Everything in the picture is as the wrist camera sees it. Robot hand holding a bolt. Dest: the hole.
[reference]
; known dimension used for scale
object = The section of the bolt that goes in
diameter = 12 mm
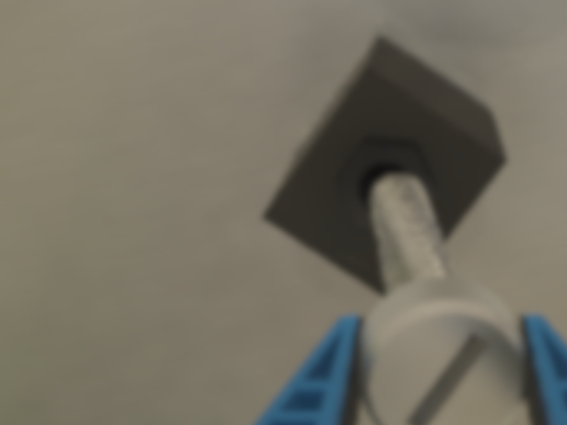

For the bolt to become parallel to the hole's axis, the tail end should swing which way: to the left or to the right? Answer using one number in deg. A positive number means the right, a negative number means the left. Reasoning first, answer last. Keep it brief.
Leading end at (398, 199)
50 mm back along its center line: (429, 317)
If it were straight, that would be at (384, 318)
The difference has a component of 44.4 px to the right
At about 6.56 px/mm, that's 44.4 / 6.56 = 6.8 mm
Its tail end leans asin(6.8 / 50) = 8° that way, so its leading end points to the left
Final answer: -8

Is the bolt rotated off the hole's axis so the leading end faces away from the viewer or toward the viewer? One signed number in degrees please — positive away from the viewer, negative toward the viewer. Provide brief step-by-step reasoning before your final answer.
Leading end at (398, 199)
50 mm back along its center line: (429, 317)
If it were straight, that would be at (384, 318)
The difference has a component of 6.1 px toward the viewer
At about 5.95 px/mm, that's 6.1 / 5.95 = 1.0 mm
Its tail end leans asin(1.0 / 50) = 1° that way, so its leading end points away from the viewer
Final answer: +1
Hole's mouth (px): (385, 189)
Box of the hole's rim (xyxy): [357, 162, 414, 215]
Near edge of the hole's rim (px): (389, 162)
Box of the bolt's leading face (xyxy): [371, 173, 424, 223]
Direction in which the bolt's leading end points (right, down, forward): [-0.08, -0.21, 0.97]
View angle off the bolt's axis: 22 degrees
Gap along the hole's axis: 5.6 mm
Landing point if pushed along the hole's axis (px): (399, 189)
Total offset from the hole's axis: 3.0 mm
